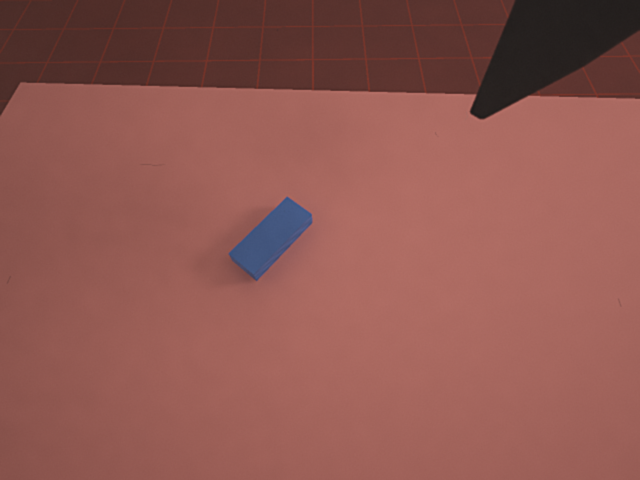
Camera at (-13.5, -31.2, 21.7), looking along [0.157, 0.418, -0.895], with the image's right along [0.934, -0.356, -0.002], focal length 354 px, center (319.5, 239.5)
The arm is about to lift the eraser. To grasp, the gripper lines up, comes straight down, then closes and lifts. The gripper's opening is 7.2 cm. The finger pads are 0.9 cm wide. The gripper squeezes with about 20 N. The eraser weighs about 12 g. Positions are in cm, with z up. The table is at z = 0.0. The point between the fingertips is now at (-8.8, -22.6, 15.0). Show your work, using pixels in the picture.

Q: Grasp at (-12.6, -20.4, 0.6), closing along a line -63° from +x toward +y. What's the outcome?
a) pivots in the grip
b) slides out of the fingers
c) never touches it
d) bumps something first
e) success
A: Open fingertips: (240, 210) and (316, 276)
Their height above the table: 0.6 cm
Way in: clear.
The fingers overlap it by 0.6 cm from their tips.
Width at the pads: 2.2 cm
Once gripped, the pads press on it head-on.
Weight: about 12 g
Center of mass: (272, 237), 0.0 cm horizontally from the middle of where it's gripped
The pads can hold that.
Answer: e
